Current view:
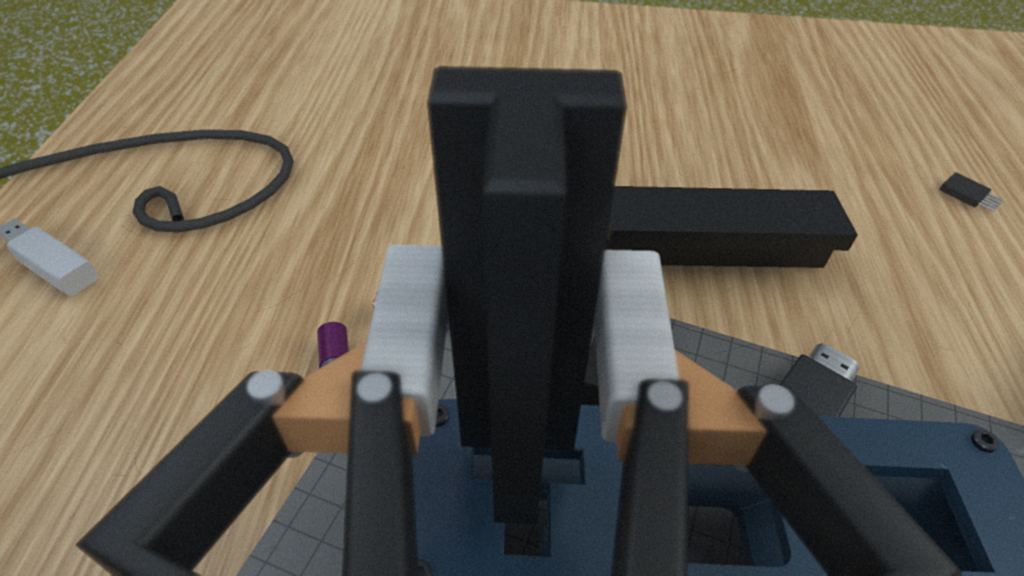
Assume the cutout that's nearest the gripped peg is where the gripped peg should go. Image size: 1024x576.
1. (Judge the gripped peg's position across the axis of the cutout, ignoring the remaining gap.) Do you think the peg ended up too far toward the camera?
No

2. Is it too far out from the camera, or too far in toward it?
Too far out from the camera, 2.3 mm.

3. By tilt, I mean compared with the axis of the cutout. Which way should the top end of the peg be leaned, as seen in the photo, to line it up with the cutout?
Right

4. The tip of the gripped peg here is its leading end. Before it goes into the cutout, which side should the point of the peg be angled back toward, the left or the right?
It should be angled back toward the left.

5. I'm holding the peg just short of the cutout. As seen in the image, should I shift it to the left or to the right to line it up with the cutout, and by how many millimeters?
To the right, 2.9 mm

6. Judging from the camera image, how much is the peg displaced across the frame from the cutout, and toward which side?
2.9 mm toward the left
